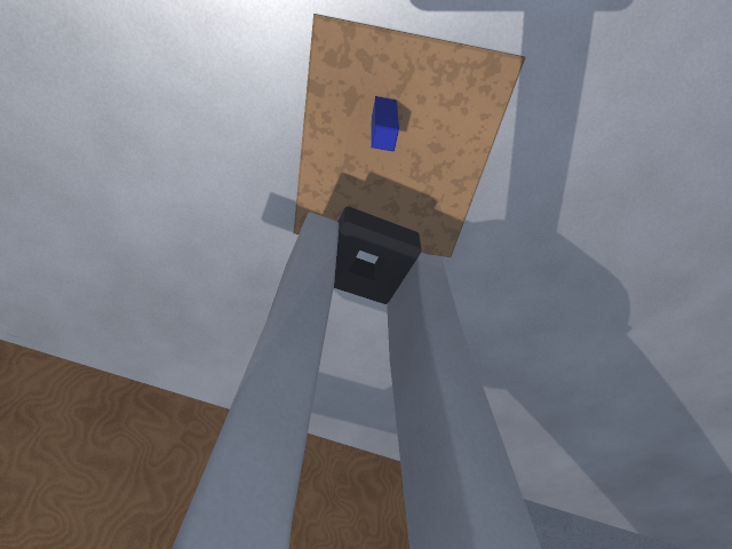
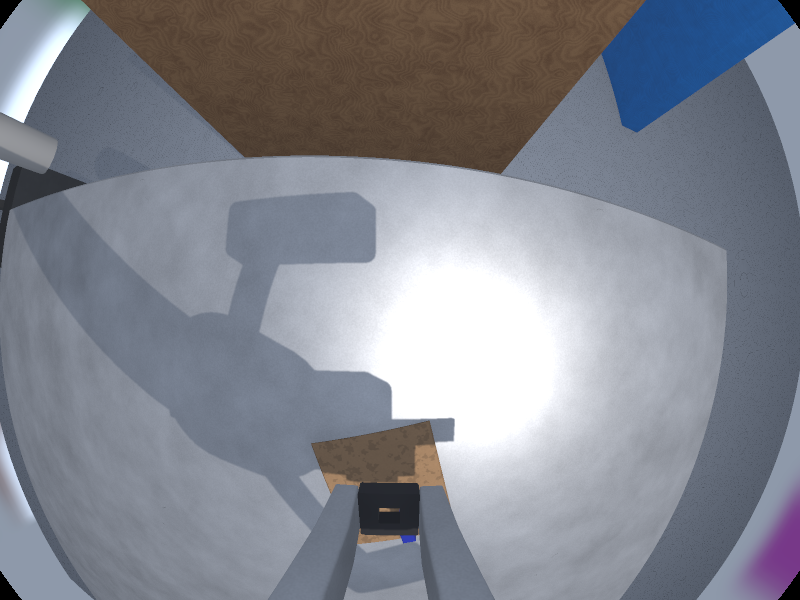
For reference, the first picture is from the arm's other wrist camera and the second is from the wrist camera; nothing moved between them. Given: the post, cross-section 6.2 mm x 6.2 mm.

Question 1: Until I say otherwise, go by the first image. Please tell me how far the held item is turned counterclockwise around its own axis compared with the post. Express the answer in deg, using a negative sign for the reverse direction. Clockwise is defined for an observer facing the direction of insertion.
-14

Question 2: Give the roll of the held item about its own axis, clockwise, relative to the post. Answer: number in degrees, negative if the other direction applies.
14

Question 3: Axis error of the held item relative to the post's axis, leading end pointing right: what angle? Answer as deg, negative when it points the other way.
-1

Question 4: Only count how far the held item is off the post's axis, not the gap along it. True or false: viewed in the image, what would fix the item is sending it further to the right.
True

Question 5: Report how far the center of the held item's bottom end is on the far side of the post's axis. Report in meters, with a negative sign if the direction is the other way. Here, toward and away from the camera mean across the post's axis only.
0.0296

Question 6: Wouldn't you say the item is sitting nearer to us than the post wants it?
No
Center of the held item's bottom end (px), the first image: (367, 249)
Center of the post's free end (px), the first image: (384, 139)
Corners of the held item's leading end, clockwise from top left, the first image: (345, 204), (420, 232), (386, 287), (317, 264)
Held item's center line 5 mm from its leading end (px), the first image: (367, 260)
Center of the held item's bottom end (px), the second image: (389, 504)
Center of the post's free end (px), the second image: (408, 538)
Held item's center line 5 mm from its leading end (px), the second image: (389, 511)
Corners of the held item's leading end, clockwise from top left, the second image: (359, 481), (418, 482), (417, 523), (362, 522)
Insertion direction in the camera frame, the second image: [-0.01, 0.00, 1.00]
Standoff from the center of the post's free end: 0.0077 m
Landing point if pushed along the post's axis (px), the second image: (389, 493)
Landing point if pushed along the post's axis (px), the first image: (367, 233)
